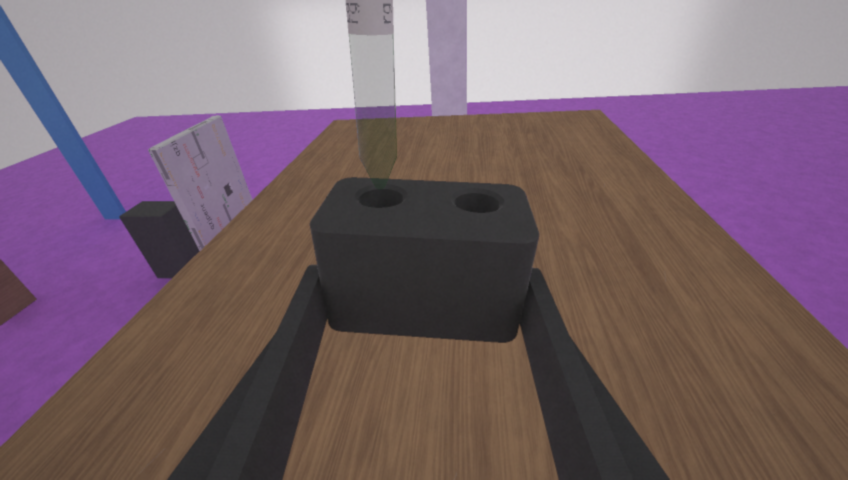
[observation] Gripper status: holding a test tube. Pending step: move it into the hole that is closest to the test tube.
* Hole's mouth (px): (381, 195)
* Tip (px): (380, 187)
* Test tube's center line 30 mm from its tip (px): (373, 67)
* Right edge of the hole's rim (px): (403, 194)
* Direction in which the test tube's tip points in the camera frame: [-0.01, 0.83, 0.55]
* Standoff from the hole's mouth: 3 mm
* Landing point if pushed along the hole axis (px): (380, 197)
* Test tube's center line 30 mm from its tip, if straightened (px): (373, 67)
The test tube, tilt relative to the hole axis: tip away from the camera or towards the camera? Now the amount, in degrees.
0.0°
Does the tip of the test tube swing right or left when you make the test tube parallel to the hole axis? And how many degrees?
0.0°
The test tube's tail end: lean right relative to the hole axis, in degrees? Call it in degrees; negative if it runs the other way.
0.0
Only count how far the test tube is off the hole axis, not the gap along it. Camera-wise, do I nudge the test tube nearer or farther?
farther
